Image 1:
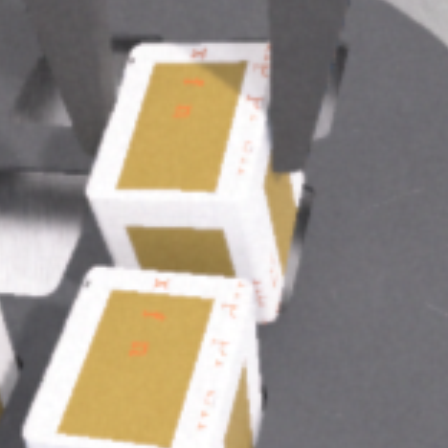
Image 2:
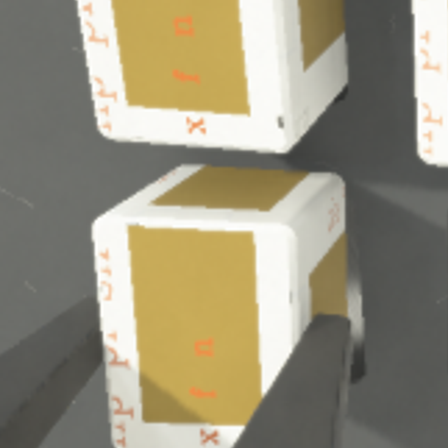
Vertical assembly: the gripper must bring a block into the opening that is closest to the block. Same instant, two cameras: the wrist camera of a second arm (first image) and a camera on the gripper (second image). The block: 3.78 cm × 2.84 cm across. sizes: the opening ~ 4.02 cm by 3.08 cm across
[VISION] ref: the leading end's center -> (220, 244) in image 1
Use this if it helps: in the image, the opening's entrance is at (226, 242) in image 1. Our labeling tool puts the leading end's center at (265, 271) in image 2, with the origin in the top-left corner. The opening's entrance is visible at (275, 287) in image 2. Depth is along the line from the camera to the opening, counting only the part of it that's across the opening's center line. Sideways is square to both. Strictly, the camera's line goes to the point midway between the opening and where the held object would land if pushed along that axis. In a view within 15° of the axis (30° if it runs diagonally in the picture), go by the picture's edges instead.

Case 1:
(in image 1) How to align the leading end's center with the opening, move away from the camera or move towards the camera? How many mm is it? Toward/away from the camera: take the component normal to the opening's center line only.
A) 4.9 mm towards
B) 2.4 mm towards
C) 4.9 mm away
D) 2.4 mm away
C

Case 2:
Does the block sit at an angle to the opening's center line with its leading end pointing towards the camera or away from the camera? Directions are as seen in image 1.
away

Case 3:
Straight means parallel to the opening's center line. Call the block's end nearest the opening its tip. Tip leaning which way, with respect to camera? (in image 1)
Away from the camera.

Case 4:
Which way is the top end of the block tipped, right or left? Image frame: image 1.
It's tipped left.

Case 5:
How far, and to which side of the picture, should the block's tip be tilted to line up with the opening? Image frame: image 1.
6° to the left

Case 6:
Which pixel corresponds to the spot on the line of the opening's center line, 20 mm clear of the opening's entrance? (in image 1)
(219, 164)

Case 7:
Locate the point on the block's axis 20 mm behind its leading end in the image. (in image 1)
(202, 177)

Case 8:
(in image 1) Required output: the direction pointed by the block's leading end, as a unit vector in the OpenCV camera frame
[0.22, 0.59, 0.78]

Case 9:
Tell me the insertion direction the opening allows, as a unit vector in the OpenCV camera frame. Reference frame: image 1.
[0.12, 0.71, 0.69]

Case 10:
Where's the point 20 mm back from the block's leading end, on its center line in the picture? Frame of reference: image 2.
(232, 308)

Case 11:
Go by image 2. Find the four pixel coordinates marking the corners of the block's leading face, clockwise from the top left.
(182, 168), (339, 177), (344, 368), (194, 362)

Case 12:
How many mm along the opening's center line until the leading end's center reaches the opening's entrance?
3.9 mm

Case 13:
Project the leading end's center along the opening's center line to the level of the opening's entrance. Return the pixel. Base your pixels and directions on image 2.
(272, 262)

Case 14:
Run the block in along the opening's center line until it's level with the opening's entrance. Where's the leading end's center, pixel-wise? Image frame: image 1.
(222, 259)
